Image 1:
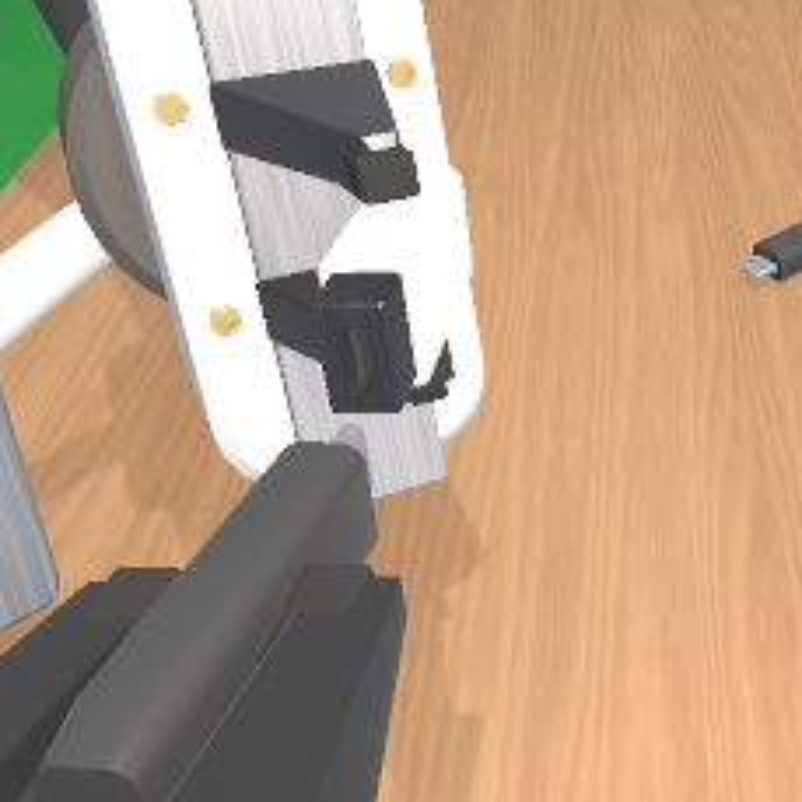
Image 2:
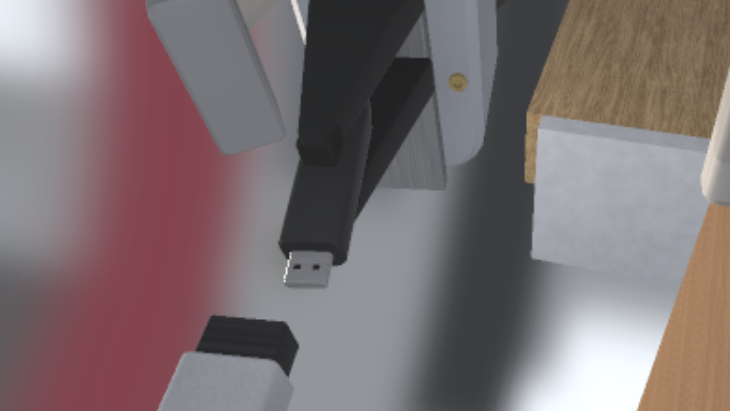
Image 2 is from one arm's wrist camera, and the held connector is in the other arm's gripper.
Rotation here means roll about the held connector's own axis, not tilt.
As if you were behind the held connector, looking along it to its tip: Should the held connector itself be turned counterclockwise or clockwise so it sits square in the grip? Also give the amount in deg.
0 degrees
